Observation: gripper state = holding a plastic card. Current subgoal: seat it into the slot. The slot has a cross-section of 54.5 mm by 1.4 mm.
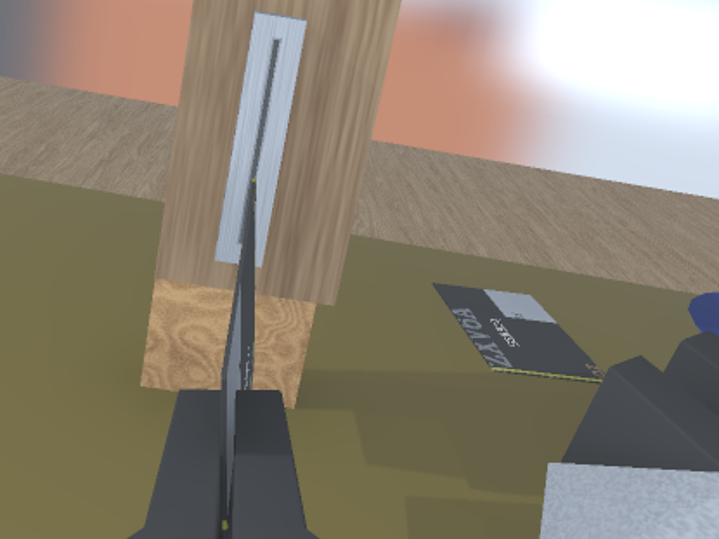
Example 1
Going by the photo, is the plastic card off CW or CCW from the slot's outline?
It's off 9.0° CCW.
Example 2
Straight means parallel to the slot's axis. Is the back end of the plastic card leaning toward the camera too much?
No
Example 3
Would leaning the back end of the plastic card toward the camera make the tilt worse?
No
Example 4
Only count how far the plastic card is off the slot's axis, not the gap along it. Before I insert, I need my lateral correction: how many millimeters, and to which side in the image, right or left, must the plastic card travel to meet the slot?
2.7 mm, right
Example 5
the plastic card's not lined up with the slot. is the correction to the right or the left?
to the right
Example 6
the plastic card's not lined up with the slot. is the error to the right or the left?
to the left
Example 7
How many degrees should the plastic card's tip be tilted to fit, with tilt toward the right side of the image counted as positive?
-3.9°
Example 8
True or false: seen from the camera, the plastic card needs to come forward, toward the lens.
True
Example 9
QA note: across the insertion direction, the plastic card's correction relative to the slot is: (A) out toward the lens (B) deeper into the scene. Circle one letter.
A
